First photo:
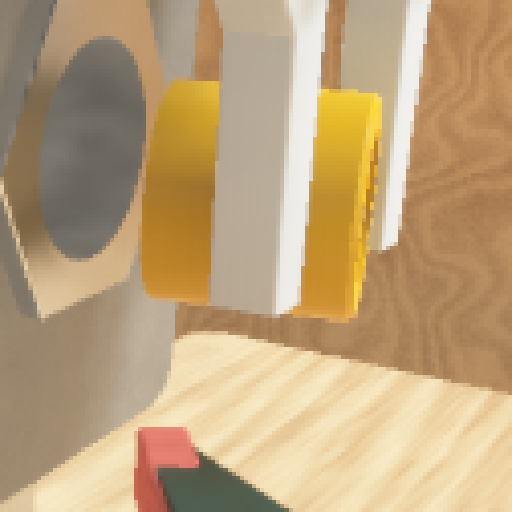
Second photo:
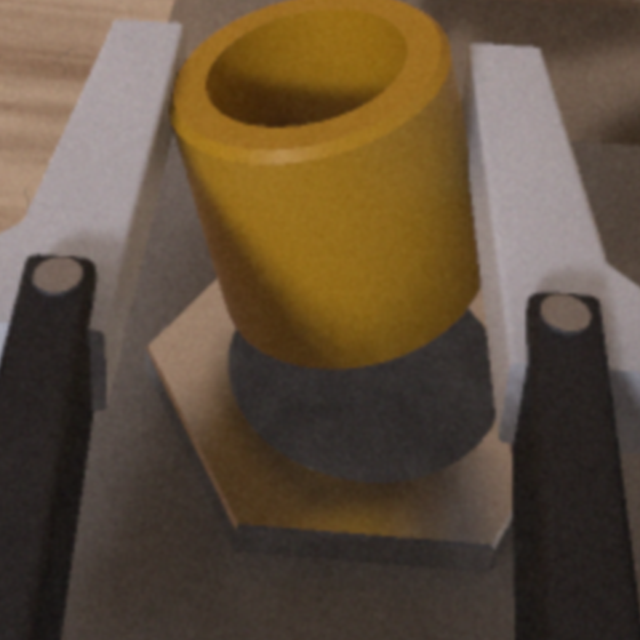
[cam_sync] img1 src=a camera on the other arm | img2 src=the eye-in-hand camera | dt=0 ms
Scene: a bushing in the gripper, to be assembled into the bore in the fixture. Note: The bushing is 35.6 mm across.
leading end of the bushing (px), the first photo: (165, 190)
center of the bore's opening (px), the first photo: (95, 150)
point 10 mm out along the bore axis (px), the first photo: (150, 158)
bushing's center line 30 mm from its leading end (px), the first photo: (356, 208)
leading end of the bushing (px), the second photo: (354, 263)
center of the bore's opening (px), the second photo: (365, 362)
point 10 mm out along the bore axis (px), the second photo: (370, 305)
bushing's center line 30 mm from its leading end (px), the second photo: (308, 76)
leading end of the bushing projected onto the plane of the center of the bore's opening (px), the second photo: (348, 330)
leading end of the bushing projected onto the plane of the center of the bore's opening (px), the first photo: (100, 180)
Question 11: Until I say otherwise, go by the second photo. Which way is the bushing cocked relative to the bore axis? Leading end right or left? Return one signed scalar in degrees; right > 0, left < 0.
14
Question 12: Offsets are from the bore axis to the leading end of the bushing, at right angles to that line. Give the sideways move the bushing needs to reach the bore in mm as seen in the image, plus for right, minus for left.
+3 mm
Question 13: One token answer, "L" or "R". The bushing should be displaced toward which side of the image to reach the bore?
R
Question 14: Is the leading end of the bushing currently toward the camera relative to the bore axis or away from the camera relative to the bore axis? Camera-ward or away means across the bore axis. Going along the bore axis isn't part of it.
away
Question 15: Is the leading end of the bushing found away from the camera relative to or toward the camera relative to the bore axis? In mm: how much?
away, 5 mm
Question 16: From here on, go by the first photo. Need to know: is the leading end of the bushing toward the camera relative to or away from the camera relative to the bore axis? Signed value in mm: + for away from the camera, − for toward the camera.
3
